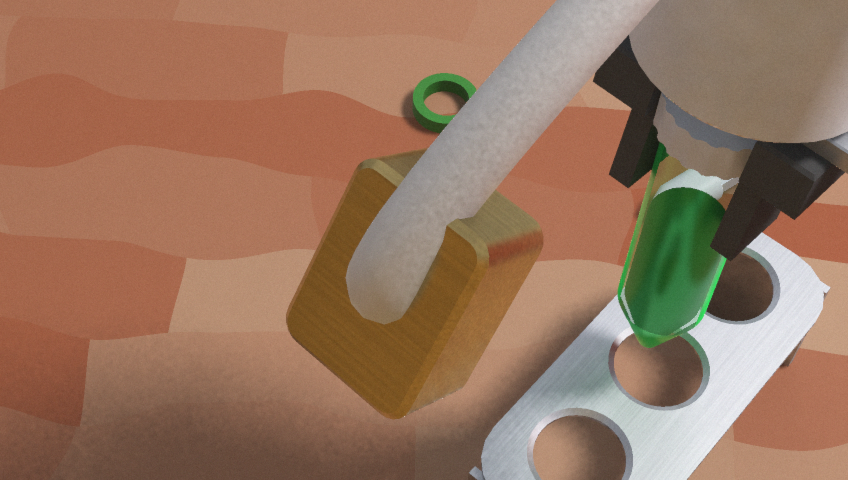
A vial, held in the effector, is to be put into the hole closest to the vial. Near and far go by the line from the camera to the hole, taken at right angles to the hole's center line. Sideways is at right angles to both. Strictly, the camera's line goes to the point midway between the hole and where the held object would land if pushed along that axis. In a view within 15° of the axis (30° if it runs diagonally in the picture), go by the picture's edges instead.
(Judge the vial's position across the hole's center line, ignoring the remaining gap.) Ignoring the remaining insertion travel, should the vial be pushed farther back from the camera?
No.

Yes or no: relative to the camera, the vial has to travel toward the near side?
Yes

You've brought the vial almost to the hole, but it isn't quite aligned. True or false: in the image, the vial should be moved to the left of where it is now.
False
